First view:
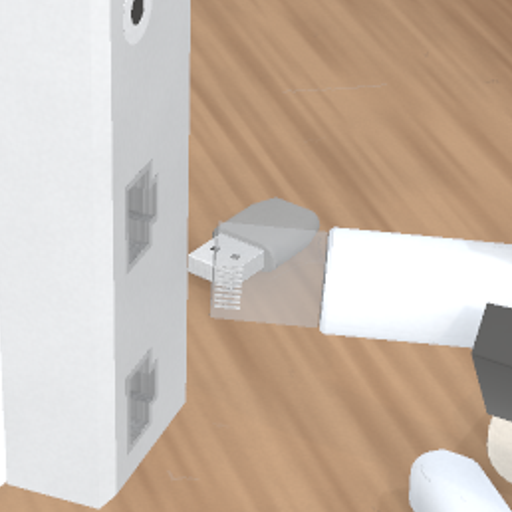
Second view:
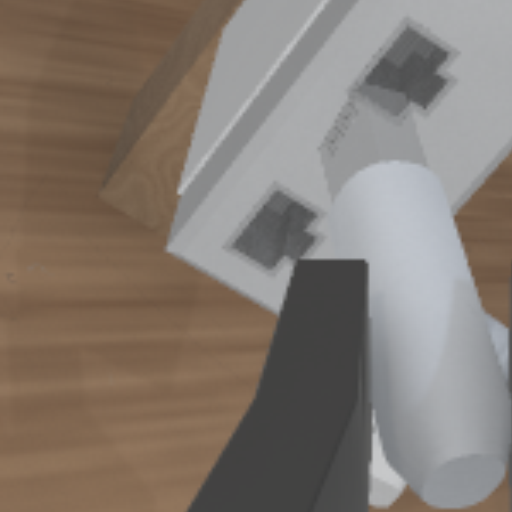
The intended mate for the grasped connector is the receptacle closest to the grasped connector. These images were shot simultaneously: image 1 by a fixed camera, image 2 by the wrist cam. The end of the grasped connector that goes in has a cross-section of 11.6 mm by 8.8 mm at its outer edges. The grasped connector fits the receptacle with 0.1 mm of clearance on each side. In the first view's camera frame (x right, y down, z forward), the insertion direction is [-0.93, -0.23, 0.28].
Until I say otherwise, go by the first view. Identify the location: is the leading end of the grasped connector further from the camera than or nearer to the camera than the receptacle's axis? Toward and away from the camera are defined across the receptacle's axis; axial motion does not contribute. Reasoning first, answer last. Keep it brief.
The first view: tip at (213, 269), receptacle at (138, 217)
The second view: tip at (361, 120), receptacle at (402, 72)
Let g be the gap along the axis, d the offset away from the first view's camera, and s the offset downward in the first view
s ≈ 4.7 mm
In the first view it looks 11.4 mm out along the axis: 0.93 g + 0.36 d = 11.4
In the second view it looks 6.3 mm out along the axis: 0.45 g + 0.82 d + 0.36 s = 6.3
Solving: g = 12.8 mm, d = -1.4 mm
Final answer: Nearer

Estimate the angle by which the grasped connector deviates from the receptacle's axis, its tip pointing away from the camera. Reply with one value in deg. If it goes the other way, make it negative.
-17

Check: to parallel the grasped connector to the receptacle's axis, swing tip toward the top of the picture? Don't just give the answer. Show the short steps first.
Tip at (213, 269)
30 mm back along its center line: (434, 290)
If it were straight, that would be at (425, 318)
The difference has a component of 29.2 px toward the top of the picture
At about 7.52 px/mm, that's 29.2 / 7.52 = 3.9 mm
Its rear end leans asin(3.9 / 30) = 7° that way, so its tip points toward the bottom of the picture
Final answer: Yes

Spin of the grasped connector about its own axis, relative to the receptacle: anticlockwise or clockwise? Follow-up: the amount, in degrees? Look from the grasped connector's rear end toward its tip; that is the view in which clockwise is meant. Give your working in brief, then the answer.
Across its tip, its midline runs from (211, 301) to (215, 237)
Matched to the receptacle, that would run from (211, 305) to (216, 233)
So it's rolled about 10° anticlockwise
Final answer: Anticlockwise, 10°

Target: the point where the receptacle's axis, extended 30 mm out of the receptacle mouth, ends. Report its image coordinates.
(344, 264)

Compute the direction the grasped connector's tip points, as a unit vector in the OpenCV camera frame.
[-1.00, -0.10, 0.00]

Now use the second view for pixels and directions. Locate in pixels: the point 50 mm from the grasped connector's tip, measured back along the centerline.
(451, 438)

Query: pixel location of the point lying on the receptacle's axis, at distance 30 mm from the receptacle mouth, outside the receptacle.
(396, 190)

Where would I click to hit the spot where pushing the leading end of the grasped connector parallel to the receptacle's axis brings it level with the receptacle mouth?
(365, 74)

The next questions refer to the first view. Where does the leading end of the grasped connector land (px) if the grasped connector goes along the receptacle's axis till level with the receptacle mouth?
(127, 249)
